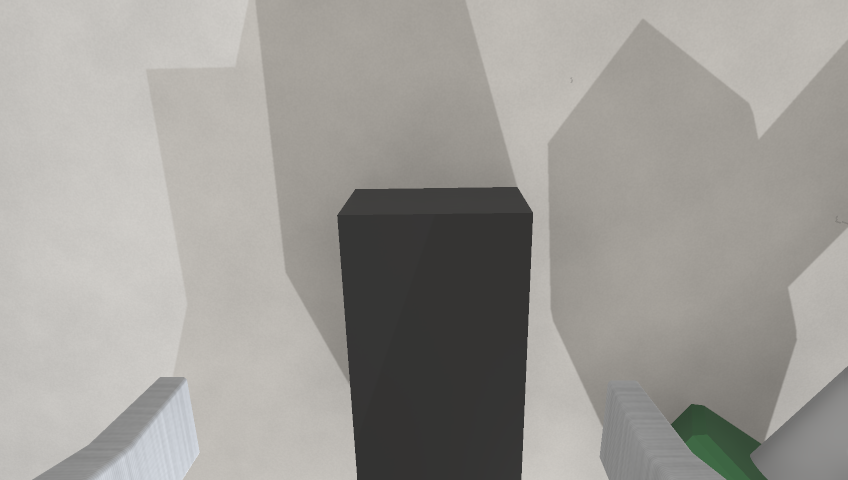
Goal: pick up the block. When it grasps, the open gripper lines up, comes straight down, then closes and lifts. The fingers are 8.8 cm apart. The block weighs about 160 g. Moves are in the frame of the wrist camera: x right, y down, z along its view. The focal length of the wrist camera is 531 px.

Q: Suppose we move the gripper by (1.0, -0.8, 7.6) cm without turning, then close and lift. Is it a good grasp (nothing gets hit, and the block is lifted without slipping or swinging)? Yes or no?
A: Yes

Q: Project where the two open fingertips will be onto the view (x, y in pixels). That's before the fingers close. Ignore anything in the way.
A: (313, 324) and (559, 325)

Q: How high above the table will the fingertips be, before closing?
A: 0.9 cm
